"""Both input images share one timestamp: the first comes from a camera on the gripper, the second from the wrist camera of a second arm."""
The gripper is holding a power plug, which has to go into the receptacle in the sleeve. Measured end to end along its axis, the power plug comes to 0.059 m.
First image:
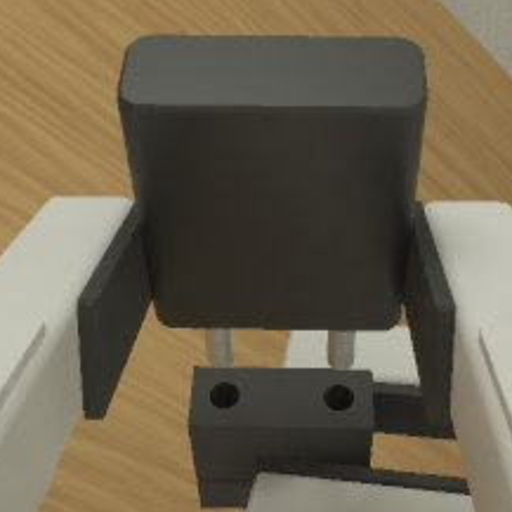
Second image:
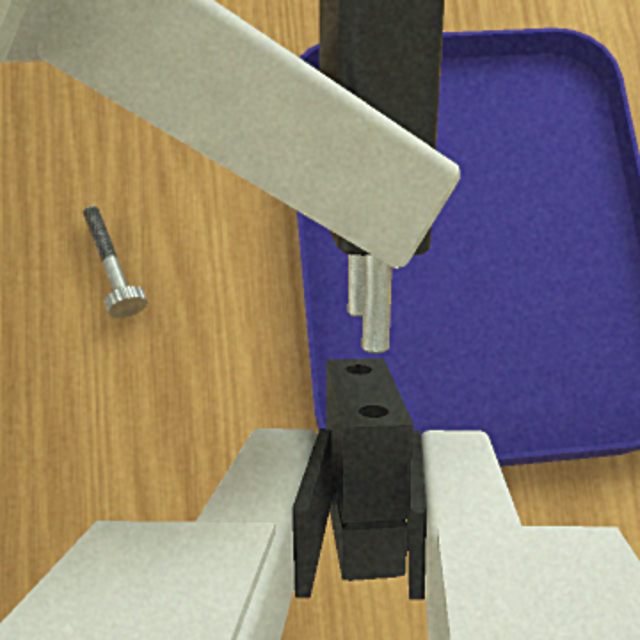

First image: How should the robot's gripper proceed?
It's lined up and straight, so guide it straight in.

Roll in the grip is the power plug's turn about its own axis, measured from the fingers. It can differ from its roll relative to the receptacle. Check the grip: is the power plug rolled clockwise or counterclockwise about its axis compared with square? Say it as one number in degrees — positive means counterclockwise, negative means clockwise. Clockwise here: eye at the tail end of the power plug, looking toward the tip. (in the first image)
0
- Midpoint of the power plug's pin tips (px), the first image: [280, 359]
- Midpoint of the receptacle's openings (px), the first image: [281, 396]
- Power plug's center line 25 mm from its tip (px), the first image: [277, 259]
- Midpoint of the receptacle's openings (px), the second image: [365, 389]
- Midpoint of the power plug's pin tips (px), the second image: [367, 330]
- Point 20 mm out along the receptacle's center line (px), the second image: [368, 278]
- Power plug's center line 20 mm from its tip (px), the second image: [369, 211]
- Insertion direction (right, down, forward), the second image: [-0.04, 0.90, 0.43]
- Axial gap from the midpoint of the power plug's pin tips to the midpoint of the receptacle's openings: 10.9 mm
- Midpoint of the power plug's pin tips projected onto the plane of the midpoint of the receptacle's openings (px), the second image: [365, 389]
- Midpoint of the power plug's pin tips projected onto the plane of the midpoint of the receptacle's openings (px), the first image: [281, 396]
